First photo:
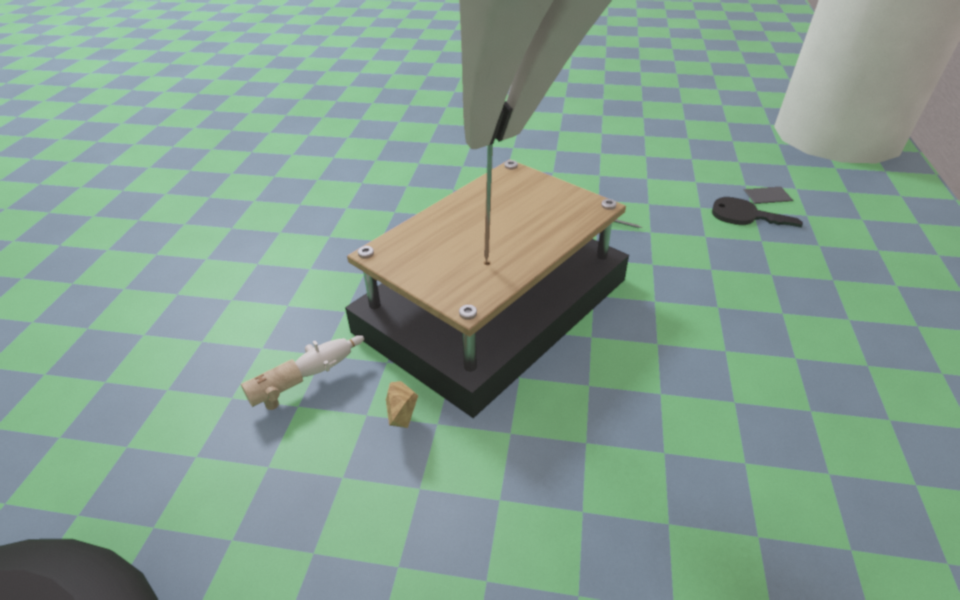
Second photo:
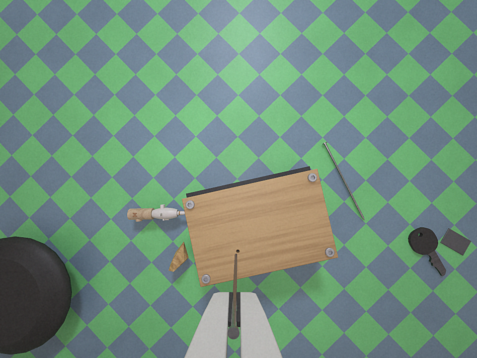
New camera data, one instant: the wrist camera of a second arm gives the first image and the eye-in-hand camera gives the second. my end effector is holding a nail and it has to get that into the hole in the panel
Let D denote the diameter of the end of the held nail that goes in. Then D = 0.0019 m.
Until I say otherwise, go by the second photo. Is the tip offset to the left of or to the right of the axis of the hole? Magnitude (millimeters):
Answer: left, 1 mm
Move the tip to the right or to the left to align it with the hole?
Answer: right
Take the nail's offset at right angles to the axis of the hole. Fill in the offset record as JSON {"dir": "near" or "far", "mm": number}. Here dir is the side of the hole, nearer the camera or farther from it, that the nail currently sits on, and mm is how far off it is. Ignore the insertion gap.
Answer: {"dir": "far", "mm": 1}
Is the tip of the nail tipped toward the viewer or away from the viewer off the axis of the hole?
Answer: toward
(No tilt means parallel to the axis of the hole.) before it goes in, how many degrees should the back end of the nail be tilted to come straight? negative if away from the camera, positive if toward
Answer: +2°
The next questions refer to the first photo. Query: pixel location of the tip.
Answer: (486, 261)
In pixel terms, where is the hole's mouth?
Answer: (487, 262)
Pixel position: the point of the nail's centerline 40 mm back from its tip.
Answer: (489, 169)
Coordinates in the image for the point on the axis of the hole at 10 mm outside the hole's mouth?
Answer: (487, 241)
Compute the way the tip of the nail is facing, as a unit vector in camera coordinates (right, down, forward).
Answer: [-0.02, 0.75, 0.66]
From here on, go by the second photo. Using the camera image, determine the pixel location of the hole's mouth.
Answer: (237, 251)
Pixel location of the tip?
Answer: (236, 253)
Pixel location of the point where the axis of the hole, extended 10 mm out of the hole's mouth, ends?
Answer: (237, 256)
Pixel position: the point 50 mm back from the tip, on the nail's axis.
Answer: (234, 290)
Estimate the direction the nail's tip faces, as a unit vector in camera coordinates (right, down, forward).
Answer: [0.00, 0.00, 1.00]
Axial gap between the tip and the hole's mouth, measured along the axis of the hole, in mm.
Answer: 2 mm
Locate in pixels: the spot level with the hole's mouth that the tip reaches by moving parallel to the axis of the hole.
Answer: (236, 252)
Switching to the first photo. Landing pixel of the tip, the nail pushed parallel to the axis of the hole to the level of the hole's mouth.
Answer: (486, 265)
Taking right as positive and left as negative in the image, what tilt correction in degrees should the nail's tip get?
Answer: 2°
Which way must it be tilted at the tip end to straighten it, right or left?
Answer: right
